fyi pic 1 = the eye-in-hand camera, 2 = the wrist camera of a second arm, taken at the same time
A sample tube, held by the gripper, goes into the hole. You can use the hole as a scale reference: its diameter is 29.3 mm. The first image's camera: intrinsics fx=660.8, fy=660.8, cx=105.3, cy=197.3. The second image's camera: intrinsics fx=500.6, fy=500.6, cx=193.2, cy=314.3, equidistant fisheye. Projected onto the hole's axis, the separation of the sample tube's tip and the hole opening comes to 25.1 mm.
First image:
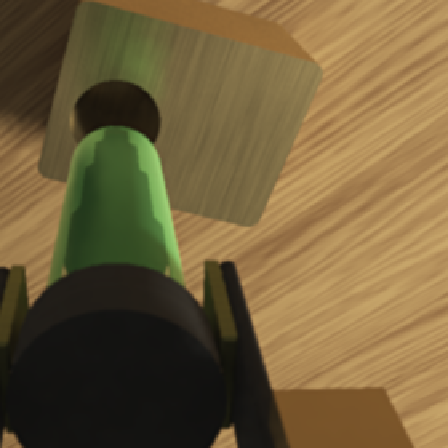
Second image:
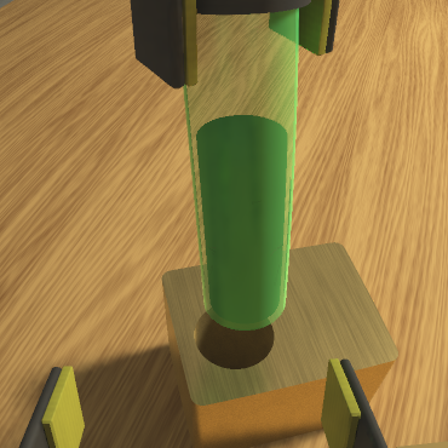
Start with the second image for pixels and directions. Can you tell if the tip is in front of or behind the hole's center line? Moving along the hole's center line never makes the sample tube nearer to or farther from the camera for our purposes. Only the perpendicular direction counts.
in front
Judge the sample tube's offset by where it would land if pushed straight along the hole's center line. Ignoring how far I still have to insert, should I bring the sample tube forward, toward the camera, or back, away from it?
I should bring it back.
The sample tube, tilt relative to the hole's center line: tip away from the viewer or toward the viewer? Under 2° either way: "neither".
toward
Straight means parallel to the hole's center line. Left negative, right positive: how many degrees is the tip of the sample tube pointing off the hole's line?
4.2°
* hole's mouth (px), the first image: [115, 123]
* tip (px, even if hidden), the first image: [115, 168]
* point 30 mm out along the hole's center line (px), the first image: [116, 162]
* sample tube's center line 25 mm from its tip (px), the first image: [115, 199]
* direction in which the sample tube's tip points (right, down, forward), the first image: [0.01, -0.35, 0.93]
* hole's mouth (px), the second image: [234, 334]
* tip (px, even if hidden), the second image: [244, 301]
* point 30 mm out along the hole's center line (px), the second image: [238, 282]
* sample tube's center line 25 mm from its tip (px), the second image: [244, 240]
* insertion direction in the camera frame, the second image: [0.02, 0.58, 0.81]
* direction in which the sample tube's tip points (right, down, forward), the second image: [0.08, 0.67, 0.74]
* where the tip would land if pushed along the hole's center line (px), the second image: [240, 343]
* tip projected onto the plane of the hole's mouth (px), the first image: [115, 136]
